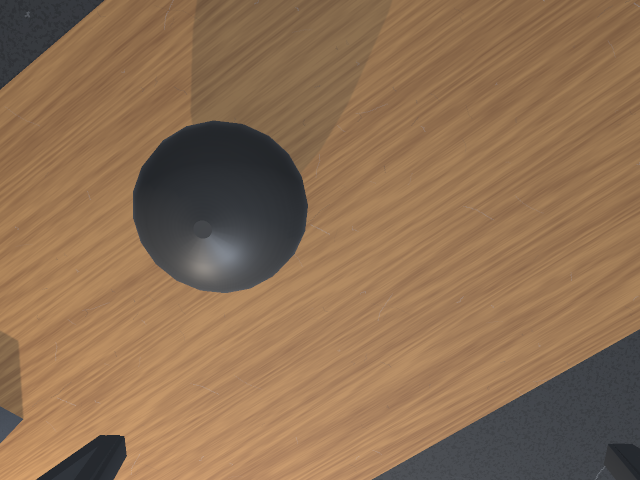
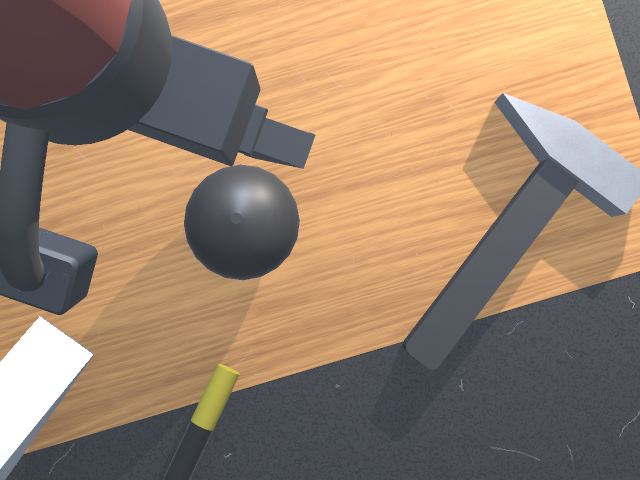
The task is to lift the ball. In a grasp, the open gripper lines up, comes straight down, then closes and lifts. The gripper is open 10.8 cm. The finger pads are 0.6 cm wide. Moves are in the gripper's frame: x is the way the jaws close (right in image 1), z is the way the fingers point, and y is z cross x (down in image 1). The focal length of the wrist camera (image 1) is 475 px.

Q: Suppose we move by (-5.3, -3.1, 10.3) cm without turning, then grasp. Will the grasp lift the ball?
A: Yes

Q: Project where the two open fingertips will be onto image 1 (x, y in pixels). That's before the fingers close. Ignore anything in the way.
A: (90, 208) and (349, 212)

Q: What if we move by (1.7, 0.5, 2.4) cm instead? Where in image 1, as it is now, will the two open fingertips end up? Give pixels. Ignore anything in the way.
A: (223, 402) and (613, 408)
